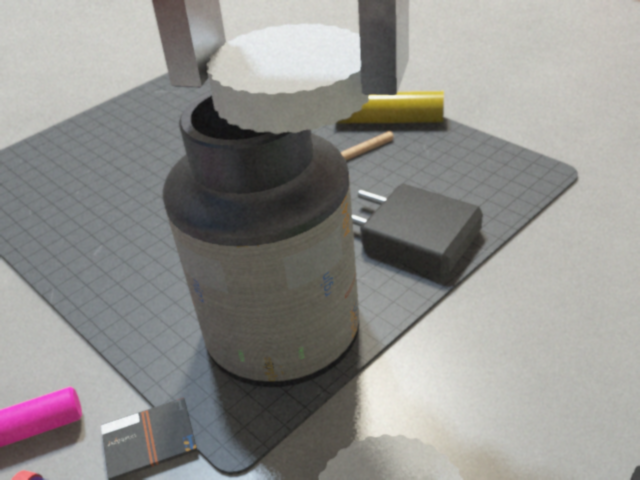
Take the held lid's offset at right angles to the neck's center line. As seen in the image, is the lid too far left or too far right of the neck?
Too far right

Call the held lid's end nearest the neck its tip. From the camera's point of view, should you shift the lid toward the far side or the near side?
The far side
